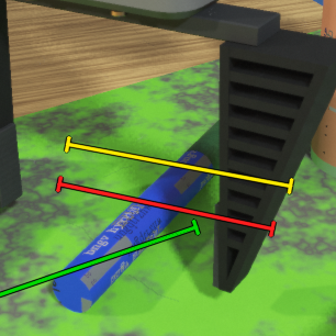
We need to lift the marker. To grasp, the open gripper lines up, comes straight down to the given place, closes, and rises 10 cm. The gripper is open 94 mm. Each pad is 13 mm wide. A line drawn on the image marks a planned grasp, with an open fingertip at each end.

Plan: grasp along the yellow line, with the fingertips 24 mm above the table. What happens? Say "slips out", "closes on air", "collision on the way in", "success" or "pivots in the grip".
closes on air
